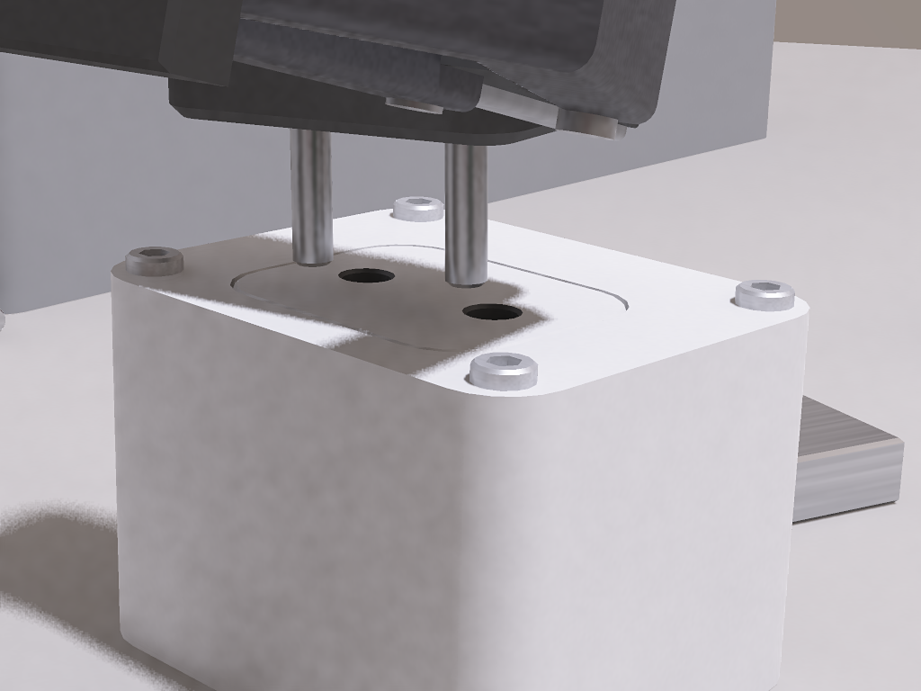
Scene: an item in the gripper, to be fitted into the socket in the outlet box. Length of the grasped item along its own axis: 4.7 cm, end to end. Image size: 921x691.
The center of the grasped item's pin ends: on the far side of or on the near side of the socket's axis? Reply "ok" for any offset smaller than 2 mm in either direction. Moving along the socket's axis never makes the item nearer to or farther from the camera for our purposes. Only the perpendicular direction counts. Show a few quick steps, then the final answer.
Leading end at [387, 273], socket at [427, 293]
Gap along the axis ≈ 2.8 mm
Pushed straight in, it lands at [387, 299]
Its miss has a component of 7.4 px to the near side
Scale that way ≈ 2.52 px/mm
Offset = 7.4 / 2.52 = 2.9 mm
Answer: near side
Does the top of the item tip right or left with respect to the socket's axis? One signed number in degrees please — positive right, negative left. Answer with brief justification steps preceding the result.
Leading end at [387, 273]
10 mm back along its center line: [387, 179]
If it were straight, that would be at [389, 179]
The difference has a component of 2.5 px left
At about 9.7 px/mm, that's 2.5 / 9.7 = 0.3 mm
Its top leans asin(0.3 / 10) = 2° that way, so its leading end points right
Answer: -2
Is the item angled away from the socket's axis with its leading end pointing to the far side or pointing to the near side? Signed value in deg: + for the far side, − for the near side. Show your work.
Leading end at [387, 273]
10 mm back along its center line: [387, 179]
If it were straight, that would be at [389, 179]
The difference has a component of 0.6 px to the far side
At about 2.03 px/mm, that's 0.6 / 2.03 = 0.3 mm
Its top leans asin(0.3 / 10) = 2° that way, so its leading end points to the near side
Answer: -2
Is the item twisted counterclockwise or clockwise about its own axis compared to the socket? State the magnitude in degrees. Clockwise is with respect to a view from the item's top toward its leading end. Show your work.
Across its leading end, its midline runs from [297, 261] to [483, 286]
Matched to the socket, that would run from [314, 257] to [467, 291]
So it's rolled about 14° counterclockwise
Answer: counterclockwise, 14 degrees
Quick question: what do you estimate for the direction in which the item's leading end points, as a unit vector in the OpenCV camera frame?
[0.00, 0.97, 0.26]
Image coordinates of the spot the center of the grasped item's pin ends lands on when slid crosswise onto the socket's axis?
[428, 267]
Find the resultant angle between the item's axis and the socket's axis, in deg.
2 degrees
